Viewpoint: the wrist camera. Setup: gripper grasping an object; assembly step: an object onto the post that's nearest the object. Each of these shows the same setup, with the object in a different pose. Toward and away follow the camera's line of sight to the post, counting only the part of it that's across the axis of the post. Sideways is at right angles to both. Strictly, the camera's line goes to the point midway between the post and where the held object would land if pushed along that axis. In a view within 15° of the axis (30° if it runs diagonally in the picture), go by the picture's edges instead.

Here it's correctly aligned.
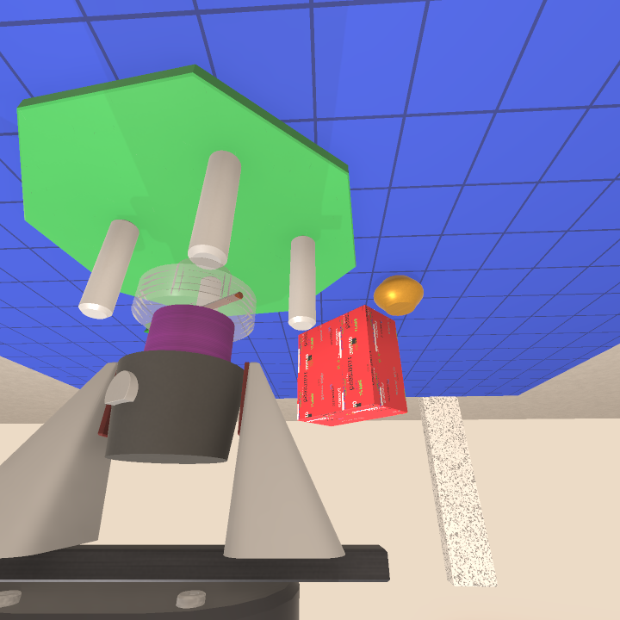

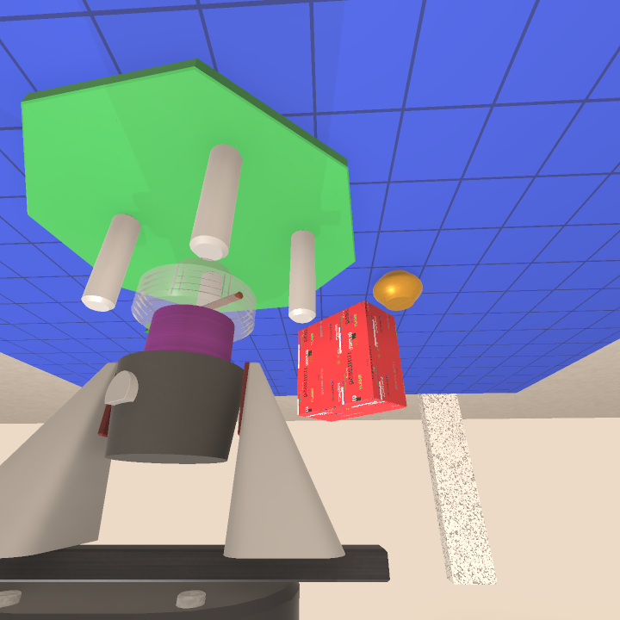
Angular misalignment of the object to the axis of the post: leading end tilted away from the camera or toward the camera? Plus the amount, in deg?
0.0°
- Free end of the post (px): (208, 252)

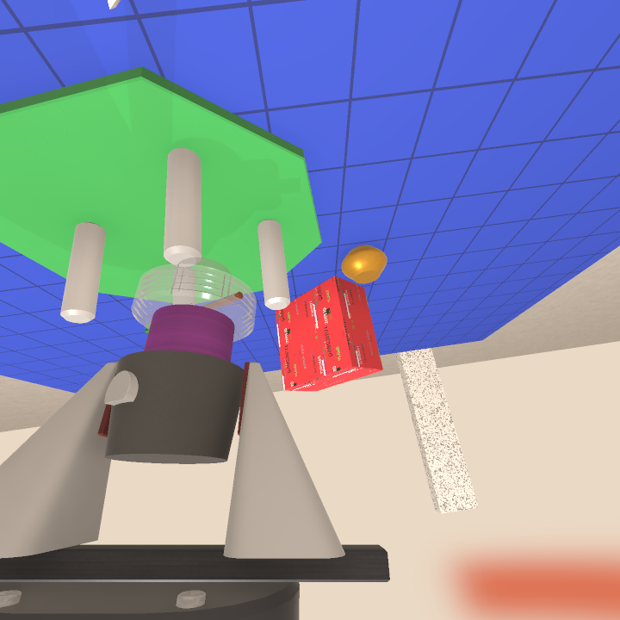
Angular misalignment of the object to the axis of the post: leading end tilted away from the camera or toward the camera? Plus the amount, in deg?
Away, 2.8°
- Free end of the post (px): (182, 260)

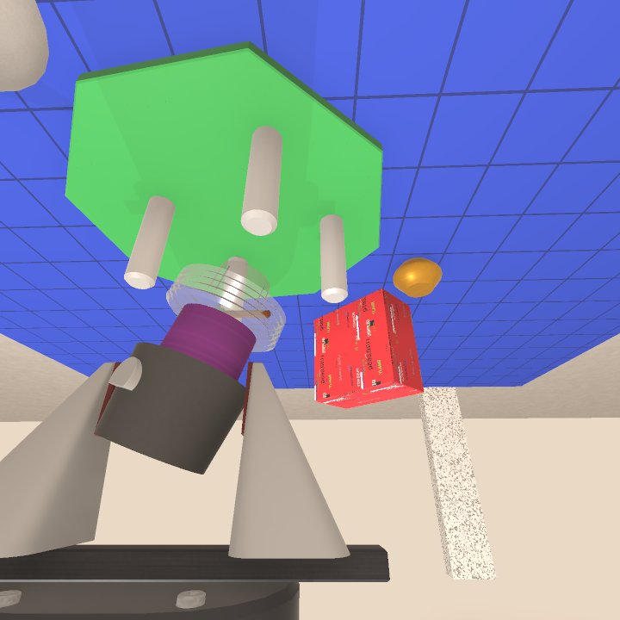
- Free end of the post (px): (258, 226)

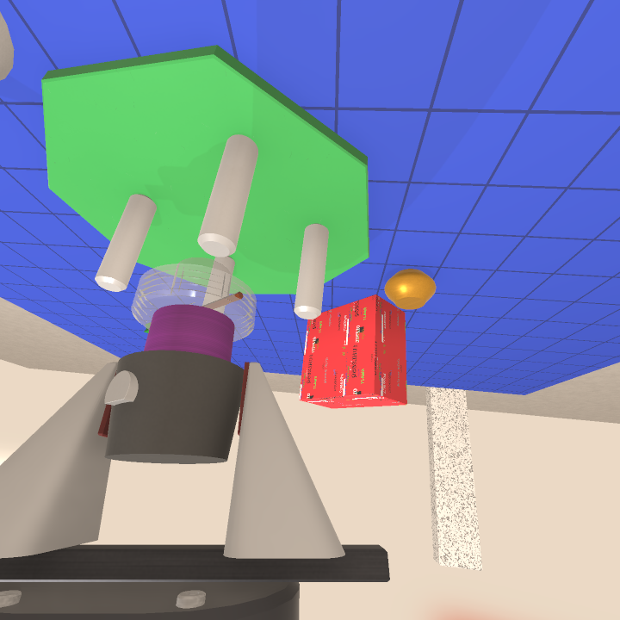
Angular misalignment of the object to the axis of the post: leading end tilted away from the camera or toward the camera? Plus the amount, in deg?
Away, 6.2°
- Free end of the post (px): (215, 249)

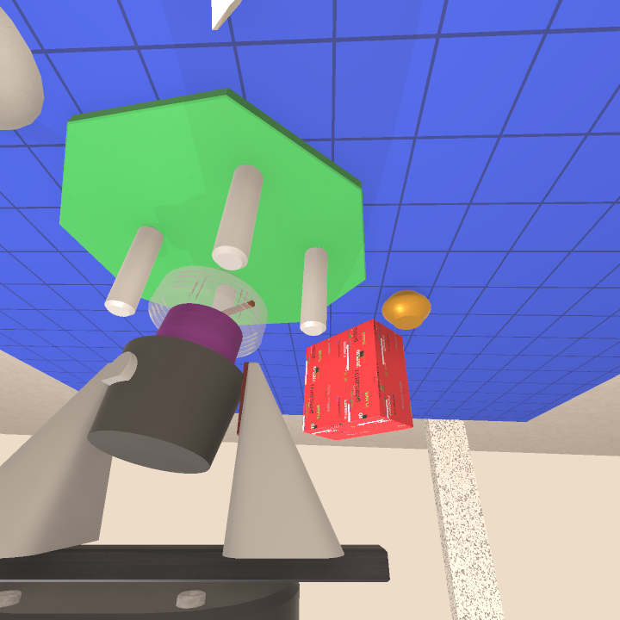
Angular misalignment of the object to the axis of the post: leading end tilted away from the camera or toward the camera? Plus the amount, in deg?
Away, 6.1°
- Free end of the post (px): (229, 262)

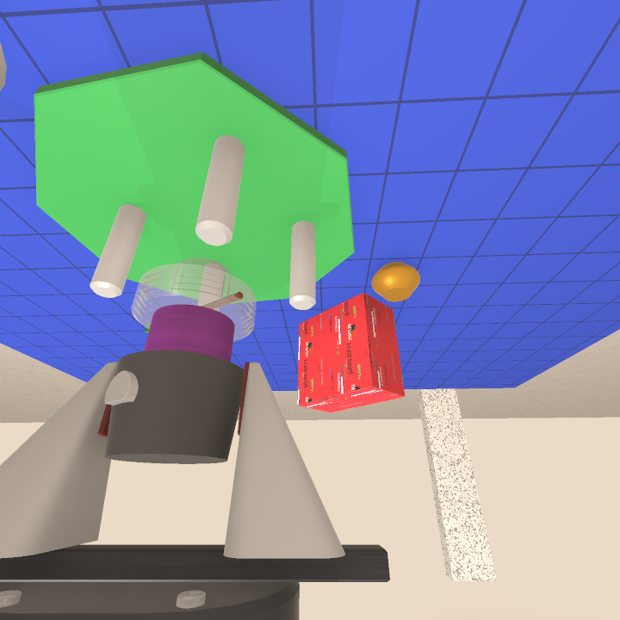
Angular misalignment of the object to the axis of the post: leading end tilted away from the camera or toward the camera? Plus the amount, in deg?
0.0°
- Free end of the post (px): (213, 237)

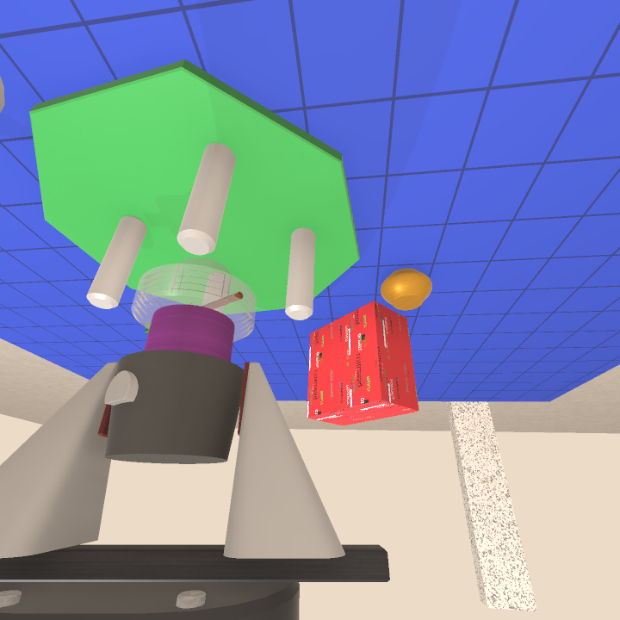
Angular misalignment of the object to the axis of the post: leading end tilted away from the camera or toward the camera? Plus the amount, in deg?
Toward, 0.4°
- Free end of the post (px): (195, 246)
